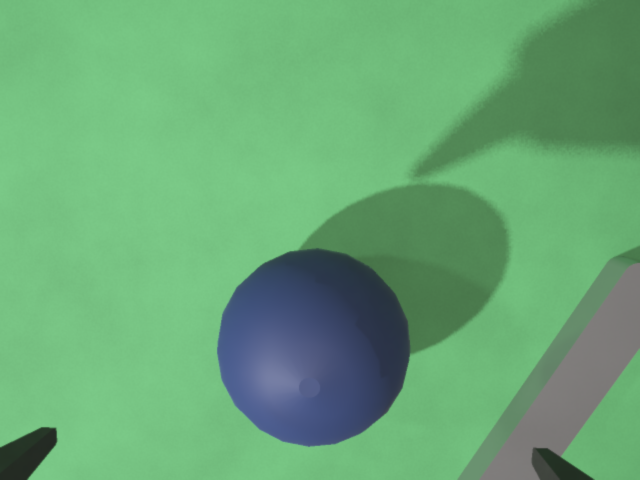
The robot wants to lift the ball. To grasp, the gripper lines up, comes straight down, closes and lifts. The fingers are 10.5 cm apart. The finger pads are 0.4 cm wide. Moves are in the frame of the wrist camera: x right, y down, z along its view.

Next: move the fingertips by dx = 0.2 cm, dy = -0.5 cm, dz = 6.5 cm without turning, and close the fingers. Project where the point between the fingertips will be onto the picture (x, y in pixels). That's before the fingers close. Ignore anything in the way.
(308, 354)

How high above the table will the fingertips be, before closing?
3.7 cm

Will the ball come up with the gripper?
Yes
